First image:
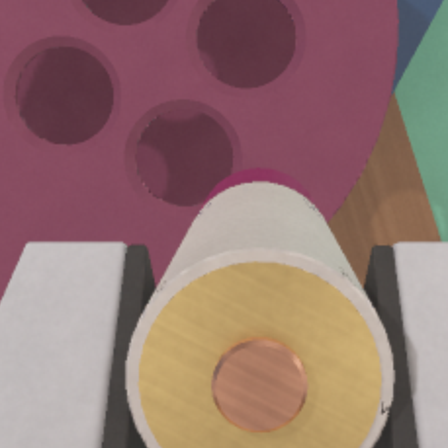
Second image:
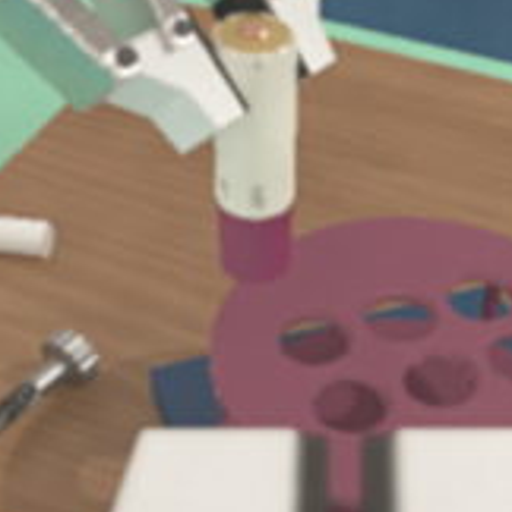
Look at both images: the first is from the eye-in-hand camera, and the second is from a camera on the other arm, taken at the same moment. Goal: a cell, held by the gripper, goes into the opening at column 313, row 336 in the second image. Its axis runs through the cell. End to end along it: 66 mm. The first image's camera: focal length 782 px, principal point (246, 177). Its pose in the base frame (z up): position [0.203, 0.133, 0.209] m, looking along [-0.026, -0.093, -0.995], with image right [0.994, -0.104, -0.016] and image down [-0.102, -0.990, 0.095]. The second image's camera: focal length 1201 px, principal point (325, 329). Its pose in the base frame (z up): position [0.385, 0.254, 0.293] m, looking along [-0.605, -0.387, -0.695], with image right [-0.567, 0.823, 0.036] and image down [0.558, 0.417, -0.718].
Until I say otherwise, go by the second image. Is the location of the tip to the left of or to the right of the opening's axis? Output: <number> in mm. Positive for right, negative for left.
-15.7
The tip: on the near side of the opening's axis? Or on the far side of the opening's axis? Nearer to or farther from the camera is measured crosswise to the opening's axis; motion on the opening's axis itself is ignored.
Near side
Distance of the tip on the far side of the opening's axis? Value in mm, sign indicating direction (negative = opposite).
-5.6
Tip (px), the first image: (259, 227)
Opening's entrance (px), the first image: (183, 158)
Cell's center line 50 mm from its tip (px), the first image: (259, 319)
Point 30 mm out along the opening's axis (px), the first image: (164, 172)
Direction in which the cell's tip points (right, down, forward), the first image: [0.02, -0.10, 1.00]
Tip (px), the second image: (255, 260)
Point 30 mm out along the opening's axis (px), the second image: (317, 254)
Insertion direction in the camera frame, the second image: [-0.04, 0.72, 0.70]
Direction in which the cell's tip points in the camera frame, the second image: [-0.04, 0.72, 0.70]
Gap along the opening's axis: 32.1 mm
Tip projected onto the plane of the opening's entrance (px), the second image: (256, 349)
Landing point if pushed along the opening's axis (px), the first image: (259, 201)
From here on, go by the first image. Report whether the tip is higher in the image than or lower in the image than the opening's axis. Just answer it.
Lower
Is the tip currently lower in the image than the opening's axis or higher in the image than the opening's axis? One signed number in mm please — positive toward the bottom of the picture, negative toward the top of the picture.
8.1
